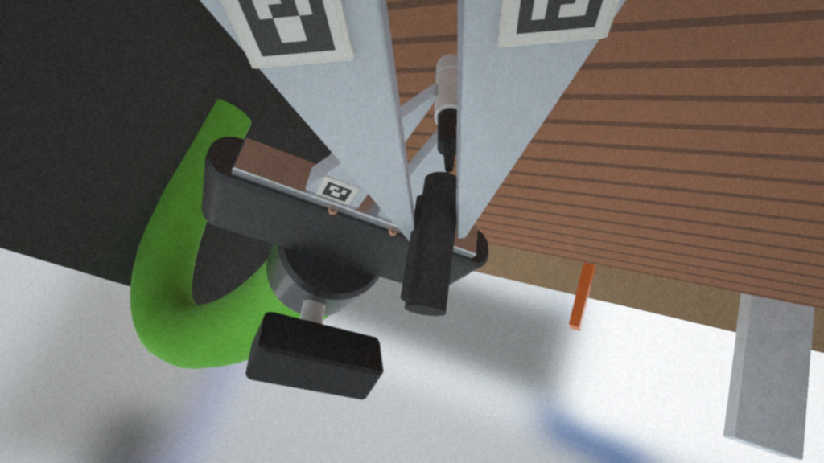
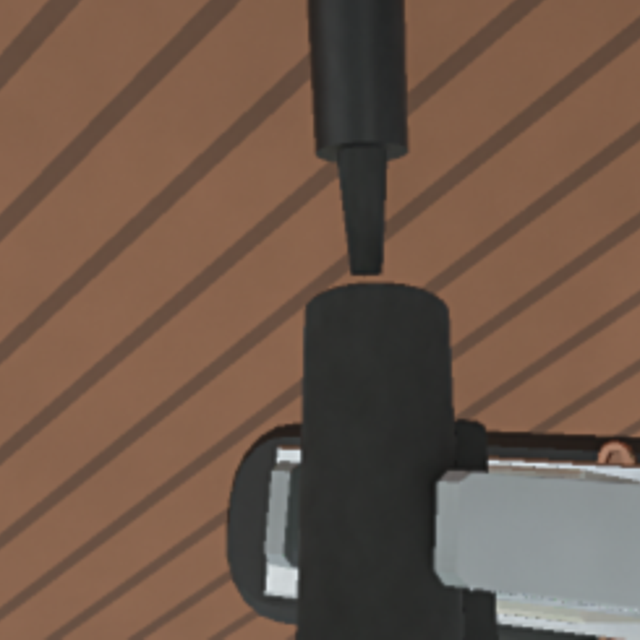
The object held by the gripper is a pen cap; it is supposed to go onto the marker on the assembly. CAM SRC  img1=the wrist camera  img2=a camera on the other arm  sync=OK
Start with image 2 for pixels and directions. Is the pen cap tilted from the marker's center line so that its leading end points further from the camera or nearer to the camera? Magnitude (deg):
15 deg further
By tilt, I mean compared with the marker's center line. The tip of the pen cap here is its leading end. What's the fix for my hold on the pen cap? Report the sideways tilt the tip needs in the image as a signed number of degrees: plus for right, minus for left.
-2°
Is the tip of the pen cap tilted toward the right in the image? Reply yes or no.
yes
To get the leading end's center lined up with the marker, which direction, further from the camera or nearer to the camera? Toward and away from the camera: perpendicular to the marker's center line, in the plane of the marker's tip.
Further
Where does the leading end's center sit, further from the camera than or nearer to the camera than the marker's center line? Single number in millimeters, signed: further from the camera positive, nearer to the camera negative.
-2.6
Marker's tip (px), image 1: [449, 169]
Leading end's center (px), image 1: [442, 180]
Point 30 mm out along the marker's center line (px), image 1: [447, 247]
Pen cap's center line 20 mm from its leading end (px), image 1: [434, 239]
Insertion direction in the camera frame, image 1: [0.07, -0.80, 0.60]
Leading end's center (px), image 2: [376, 309]
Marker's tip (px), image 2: [366, 273]
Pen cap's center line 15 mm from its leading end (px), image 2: [378, 509]
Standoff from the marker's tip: 3.2 mm
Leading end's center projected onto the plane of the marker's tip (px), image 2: [374, 268]
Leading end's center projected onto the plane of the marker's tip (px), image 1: [443, 173]
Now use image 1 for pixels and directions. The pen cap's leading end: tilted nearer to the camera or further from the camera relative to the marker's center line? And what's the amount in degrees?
14 deg nearer
